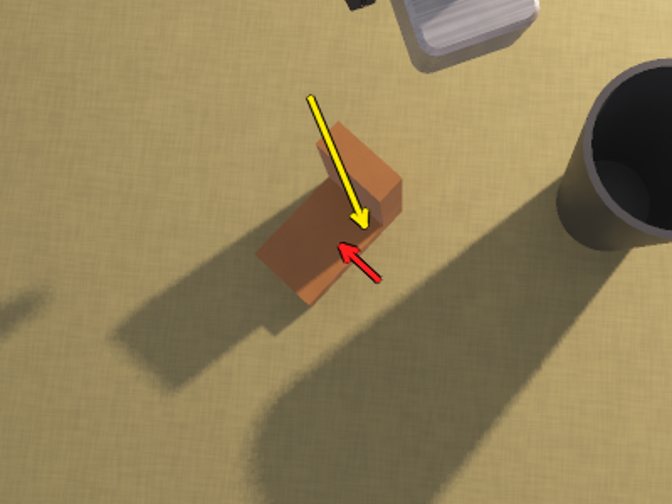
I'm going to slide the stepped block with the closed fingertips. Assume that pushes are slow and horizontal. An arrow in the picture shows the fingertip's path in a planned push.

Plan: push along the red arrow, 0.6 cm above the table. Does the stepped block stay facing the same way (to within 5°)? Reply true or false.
false
